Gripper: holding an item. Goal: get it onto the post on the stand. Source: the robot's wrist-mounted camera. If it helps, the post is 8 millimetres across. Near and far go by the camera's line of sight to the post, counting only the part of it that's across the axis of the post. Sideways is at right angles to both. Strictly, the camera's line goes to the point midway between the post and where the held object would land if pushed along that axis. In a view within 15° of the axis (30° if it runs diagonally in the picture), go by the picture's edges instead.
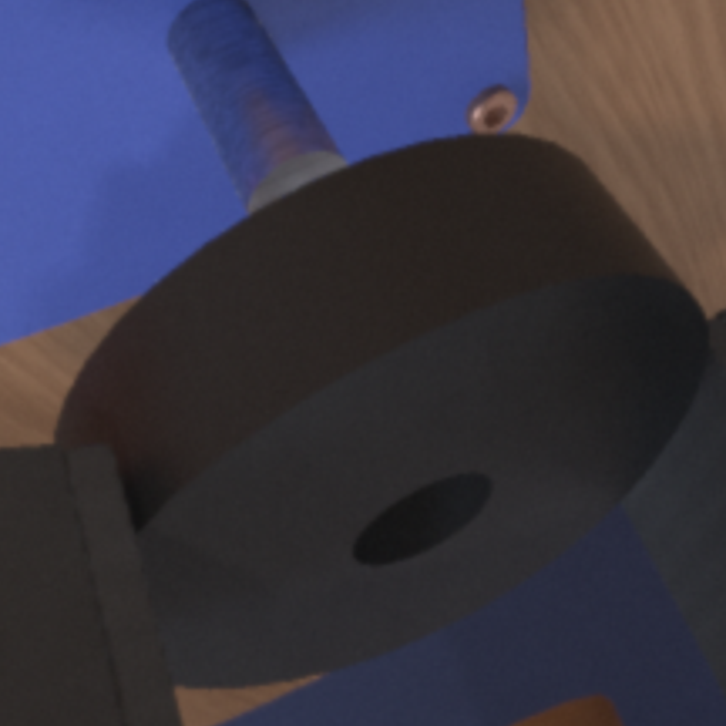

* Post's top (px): (300, 195)
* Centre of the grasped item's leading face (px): (349, 371)
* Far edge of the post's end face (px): (315, 225)
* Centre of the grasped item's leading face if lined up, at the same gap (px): (392, 372)
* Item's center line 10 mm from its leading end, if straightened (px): (408, 499)
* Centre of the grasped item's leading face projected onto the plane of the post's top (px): (261, 190)
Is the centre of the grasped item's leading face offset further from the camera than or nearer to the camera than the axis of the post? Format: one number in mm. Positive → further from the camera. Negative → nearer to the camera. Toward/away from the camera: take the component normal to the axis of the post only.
-2.6
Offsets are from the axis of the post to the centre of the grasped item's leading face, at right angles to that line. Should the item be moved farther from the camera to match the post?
Yes
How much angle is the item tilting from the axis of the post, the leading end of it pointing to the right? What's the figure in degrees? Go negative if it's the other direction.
-1
